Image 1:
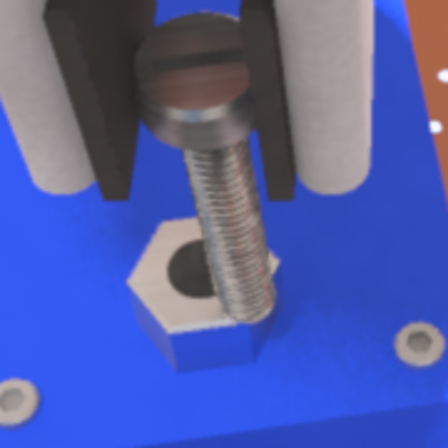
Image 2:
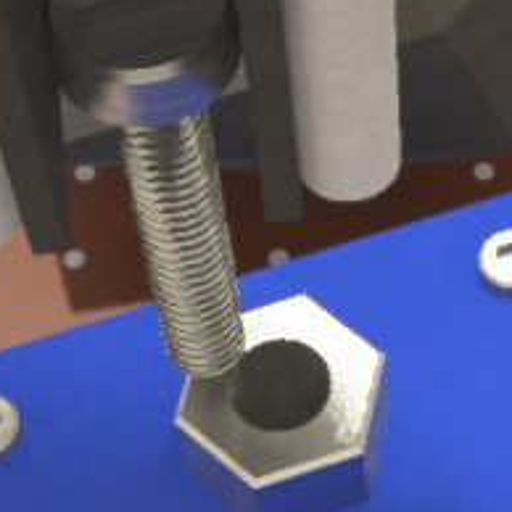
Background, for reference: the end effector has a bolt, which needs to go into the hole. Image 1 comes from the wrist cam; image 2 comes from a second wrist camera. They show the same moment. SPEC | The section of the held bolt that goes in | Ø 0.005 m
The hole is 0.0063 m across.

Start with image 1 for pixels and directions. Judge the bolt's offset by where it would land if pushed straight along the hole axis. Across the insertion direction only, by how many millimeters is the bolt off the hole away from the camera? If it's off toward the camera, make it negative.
-4.2 mm
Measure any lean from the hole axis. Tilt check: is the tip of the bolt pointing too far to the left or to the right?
right
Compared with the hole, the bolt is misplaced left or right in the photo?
Right
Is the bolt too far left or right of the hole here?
right
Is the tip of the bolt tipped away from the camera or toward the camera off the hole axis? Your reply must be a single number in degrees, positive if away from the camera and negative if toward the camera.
2
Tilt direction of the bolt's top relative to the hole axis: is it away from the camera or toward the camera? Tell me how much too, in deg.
Toward, 2 degrees
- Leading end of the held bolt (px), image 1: [247, 300]
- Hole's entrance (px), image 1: [203, 268]
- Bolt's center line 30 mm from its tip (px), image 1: [203, 88]
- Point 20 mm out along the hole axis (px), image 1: [176, 127]
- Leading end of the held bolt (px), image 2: [206, 344]
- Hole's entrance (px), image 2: [280, 384]
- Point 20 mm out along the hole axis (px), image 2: [247, 213]
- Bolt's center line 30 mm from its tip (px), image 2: [145, 39]
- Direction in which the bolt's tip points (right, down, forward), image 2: [0.00, 0.59, 0.81]
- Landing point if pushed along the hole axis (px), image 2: [206, 346]
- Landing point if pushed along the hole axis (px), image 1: [247, 301]
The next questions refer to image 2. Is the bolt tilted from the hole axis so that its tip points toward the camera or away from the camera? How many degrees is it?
Toward, 2 degrees
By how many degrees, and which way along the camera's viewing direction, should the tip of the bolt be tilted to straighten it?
2° away from the camera
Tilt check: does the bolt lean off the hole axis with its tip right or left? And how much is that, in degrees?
Left, 1 degree
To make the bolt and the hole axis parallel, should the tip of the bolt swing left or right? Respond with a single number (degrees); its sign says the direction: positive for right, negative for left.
1
